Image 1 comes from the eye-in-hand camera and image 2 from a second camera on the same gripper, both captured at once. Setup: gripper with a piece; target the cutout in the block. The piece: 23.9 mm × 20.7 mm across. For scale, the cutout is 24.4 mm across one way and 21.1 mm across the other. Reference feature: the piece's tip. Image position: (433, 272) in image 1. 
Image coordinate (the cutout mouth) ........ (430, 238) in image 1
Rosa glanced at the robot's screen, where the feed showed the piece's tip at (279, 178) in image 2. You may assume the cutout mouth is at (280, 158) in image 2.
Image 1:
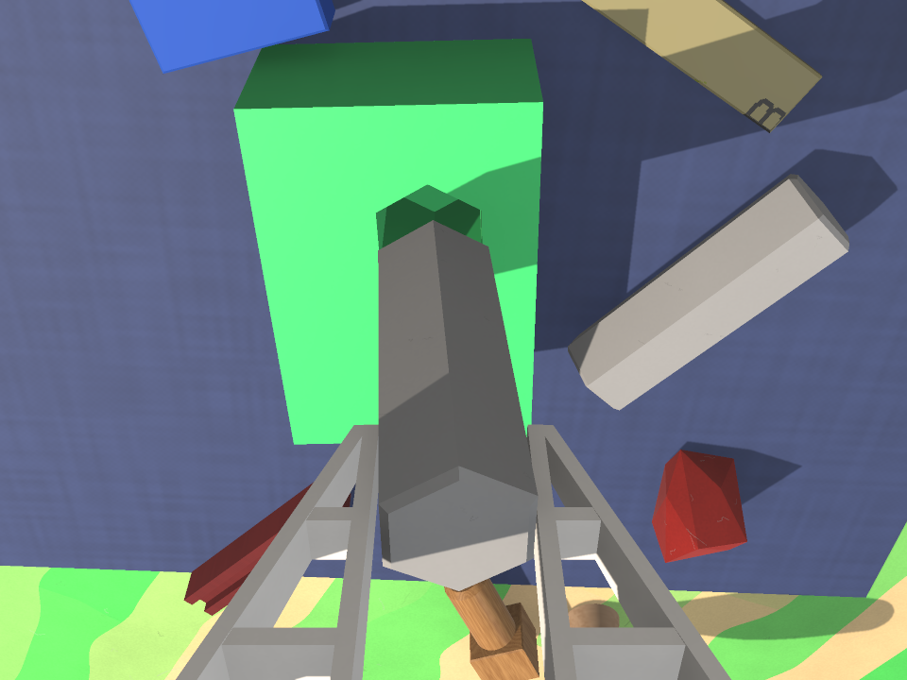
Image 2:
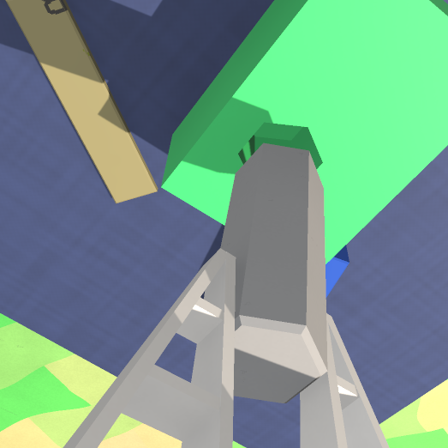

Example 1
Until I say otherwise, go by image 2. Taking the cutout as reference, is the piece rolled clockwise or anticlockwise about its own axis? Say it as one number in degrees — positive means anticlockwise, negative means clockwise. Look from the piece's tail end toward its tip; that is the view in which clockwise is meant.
-1
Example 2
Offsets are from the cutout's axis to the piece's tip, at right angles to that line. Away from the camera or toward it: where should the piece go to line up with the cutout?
Away from it
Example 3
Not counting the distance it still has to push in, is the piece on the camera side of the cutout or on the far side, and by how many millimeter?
On the camera side, 0.8 mm.
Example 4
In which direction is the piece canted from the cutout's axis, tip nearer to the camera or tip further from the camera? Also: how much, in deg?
Further, 1°
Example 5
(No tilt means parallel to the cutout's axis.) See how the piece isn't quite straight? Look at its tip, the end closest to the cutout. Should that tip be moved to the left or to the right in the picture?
Left
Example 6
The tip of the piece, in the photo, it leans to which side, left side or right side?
right
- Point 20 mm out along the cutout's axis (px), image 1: (427, 294)
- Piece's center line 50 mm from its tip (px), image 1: (450, 448)
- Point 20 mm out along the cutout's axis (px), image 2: (283, 196)
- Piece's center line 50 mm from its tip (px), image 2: (269, 301)
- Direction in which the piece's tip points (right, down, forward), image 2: [0.06, -0.56, 0.83]
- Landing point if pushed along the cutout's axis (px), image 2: (278, 155)
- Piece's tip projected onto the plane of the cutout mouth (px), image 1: (434, 238)
